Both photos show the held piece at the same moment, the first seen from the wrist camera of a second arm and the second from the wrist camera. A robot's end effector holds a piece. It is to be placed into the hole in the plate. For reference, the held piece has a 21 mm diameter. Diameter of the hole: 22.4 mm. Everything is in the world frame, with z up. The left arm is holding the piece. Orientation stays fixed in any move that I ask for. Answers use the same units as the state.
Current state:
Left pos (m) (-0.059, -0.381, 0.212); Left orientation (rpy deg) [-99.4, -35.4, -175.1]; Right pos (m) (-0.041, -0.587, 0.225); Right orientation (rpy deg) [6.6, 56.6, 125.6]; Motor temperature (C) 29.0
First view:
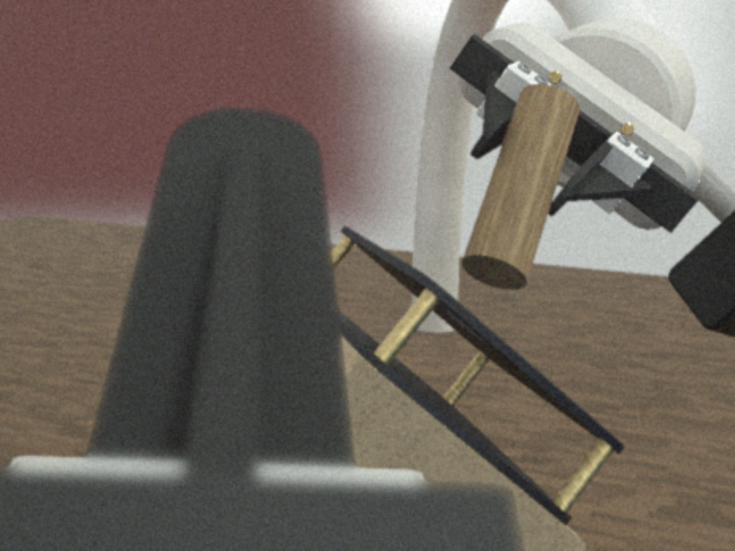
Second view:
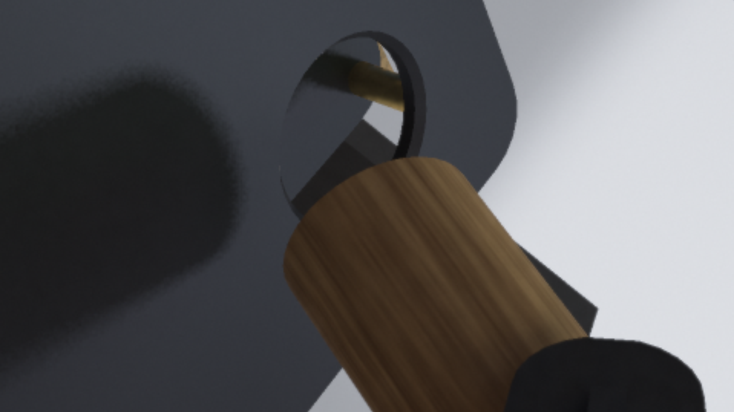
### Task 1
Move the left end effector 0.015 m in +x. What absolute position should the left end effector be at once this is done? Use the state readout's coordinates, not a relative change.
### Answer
(-0.044, -0.381, 0.212)
